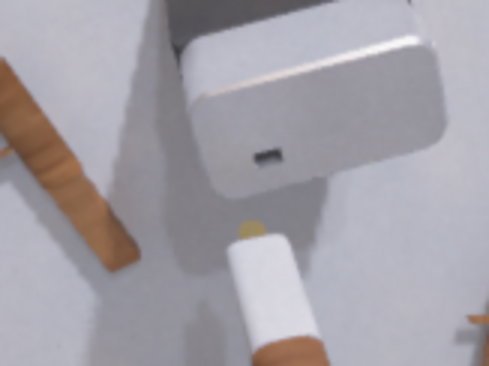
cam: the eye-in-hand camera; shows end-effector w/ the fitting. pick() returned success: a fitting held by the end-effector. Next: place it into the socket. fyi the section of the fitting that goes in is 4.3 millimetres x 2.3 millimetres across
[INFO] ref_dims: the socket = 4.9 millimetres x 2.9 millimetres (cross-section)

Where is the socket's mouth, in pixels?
(268, 158)
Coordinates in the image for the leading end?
(249, 223)
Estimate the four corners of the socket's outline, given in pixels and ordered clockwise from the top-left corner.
(252, 154), (280, 147), (284, 162), (256, 169)
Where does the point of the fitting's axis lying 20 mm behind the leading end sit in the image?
(271, 299)
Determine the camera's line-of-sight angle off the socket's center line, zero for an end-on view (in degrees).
29
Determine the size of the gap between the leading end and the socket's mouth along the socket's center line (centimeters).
0.8
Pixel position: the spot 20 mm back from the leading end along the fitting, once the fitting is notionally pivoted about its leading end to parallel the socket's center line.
(262, 292)
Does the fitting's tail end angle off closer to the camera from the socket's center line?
no
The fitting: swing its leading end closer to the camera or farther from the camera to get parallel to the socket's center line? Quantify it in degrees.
5° farther
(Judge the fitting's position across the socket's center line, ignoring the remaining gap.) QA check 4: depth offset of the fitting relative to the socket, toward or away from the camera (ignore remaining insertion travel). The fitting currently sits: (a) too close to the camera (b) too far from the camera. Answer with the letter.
b
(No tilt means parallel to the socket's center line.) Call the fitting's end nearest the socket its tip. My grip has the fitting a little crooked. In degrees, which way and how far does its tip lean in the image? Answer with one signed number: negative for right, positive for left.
3°
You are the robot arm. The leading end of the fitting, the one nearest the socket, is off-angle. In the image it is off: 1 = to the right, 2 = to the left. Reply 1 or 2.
2
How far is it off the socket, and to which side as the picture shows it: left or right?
5 mm to the left
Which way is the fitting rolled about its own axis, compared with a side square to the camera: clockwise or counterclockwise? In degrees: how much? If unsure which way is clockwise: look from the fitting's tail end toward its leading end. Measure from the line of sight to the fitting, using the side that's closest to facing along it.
Unclear from this view: probably between 12° clockwise and 20° counterclockwise. I'd look again from closer, or from another side.
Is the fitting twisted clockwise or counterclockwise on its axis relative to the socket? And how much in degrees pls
Can't tell exactly from this view: probably between 26° clockwise and 6° counterclockwise. A closer look or another angle would help.
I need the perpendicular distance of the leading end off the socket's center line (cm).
0.8
